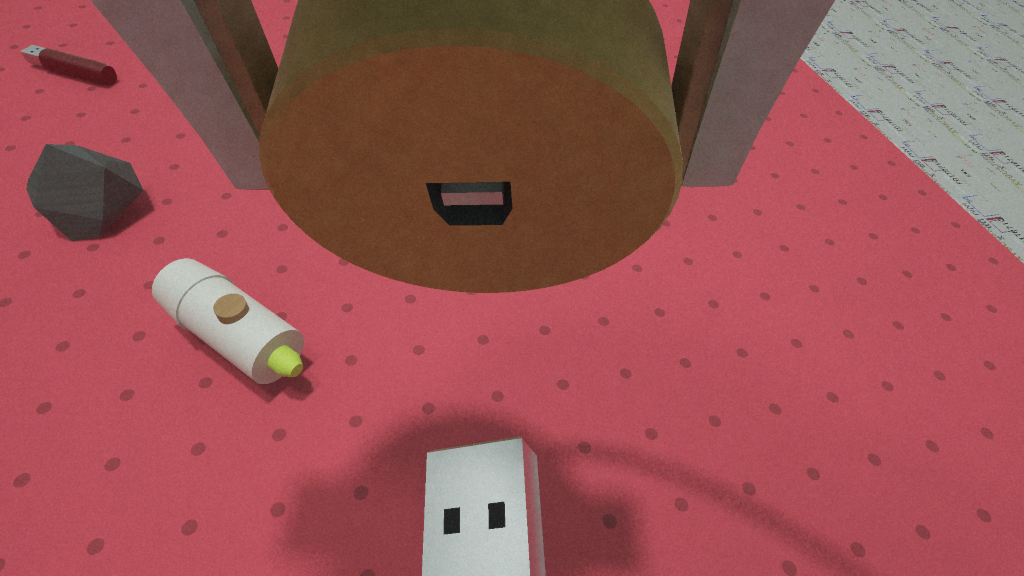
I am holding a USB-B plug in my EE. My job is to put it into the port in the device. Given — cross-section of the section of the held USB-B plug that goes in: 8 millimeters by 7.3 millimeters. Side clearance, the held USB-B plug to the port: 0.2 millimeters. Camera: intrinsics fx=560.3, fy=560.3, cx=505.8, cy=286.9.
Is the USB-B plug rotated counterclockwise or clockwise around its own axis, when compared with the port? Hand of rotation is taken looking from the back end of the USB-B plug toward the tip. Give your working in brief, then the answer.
Across its tip, its midline runs from (444, 463) to (534, 449)
Matched to the port, that would run from (441, 459) to (535, 453)
So it's rolled about 14° counterclockwise
So: Counterclockwise

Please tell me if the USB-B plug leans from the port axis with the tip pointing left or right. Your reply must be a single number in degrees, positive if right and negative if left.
-3

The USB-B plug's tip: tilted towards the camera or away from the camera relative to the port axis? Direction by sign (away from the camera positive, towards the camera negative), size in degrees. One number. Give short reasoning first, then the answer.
If it were straight, the USB-B plug would be seen about 80° from end-on
It's seen about 71° from end-on
Its back end leans 80 - 71 = 9° towards the camera, so its tip points away from the camera
So: 9

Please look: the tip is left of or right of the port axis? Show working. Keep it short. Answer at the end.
Tip at (488, 456), port at (472, 205)
Gap along the axis ≈ 25.7 mm
Pushed straight in, it lands at (497, 204)
Its miss has a component of 25.1 px right
Scale that way ≈ 9.52 px/mm
Offset = 25.1 / 9.52 = 2.6 mm
So: Right

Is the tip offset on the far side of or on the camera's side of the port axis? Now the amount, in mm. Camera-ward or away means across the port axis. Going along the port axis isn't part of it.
Camera's side, 0.3 mm

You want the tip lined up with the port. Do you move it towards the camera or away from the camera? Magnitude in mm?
Away, 0.3 mm

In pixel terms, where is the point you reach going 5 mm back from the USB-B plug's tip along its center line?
(490, 519)

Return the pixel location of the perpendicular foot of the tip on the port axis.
(457, 456)
